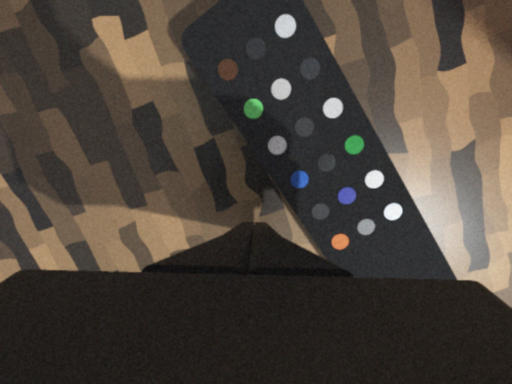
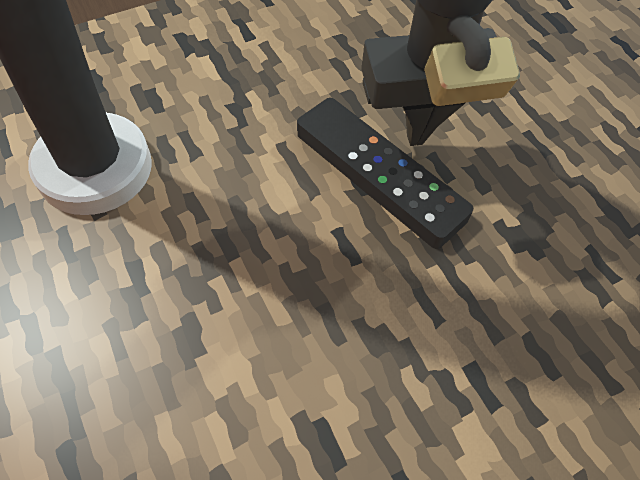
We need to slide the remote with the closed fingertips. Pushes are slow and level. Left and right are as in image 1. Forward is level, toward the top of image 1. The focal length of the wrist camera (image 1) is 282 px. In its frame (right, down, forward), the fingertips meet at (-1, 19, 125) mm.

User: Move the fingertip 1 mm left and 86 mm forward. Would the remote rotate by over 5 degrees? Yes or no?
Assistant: Yes

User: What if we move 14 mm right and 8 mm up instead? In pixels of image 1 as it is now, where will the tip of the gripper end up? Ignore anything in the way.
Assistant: (288, 242)
